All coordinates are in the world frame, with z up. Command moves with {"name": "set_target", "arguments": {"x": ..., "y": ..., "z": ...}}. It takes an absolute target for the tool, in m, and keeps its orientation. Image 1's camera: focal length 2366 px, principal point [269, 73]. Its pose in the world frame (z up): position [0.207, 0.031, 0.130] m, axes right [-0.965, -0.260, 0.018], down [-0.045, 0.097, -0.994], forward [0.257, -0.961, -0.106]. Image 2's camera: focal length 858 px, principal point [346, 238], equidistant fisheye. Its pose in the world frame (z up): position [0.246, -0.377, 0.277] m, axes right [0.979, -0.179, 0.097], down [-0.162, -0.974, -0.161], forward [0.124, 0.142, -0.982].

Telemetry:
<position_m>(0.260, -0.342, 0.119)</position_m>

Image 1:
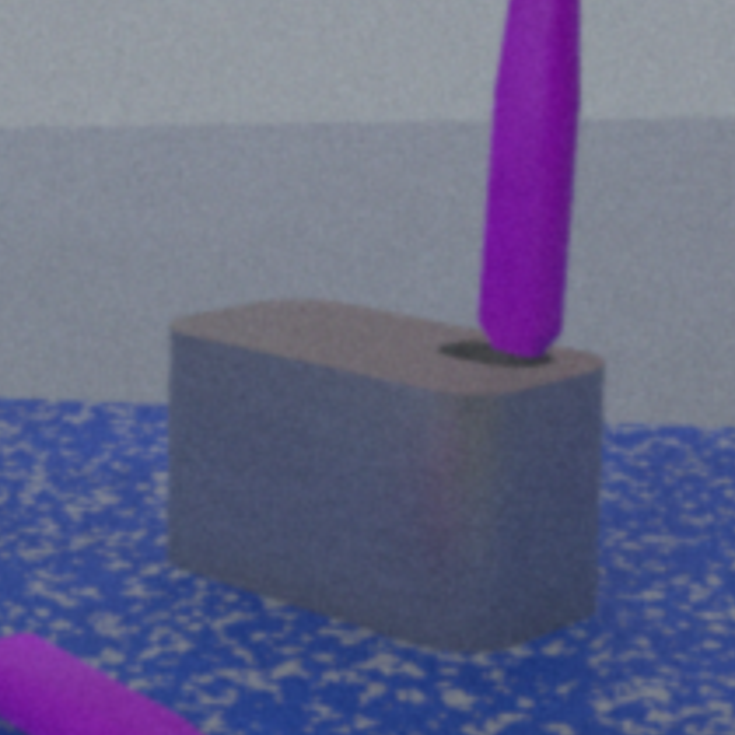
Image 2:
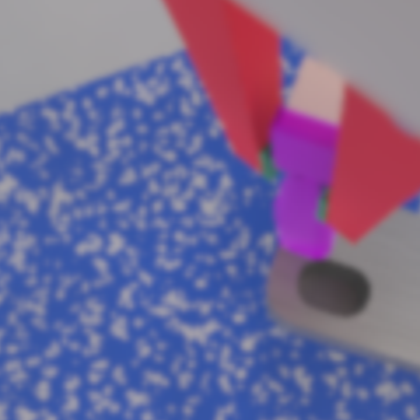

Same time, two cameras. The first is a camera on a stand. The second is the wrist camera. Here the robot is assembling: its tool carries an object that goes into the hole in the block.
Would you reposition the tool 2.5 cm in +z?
{"name": "set_target", "arguments": {"x": 0.260, "y": -0.342, "z": 0.144}}
